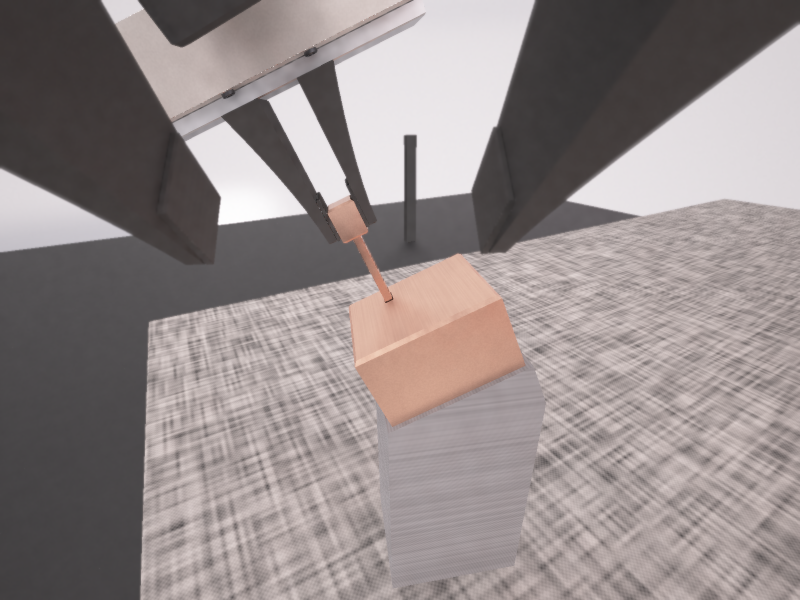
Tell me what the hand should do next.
It's lined up and straight, so push it straight in.
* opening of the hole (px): [388, 297]
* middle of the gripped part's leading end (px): [388, 297]
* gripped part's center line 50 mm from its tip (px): [343, 211]
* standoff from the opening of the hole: 0 mm
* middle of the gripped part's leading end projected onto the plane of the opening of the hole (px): [388, 297]
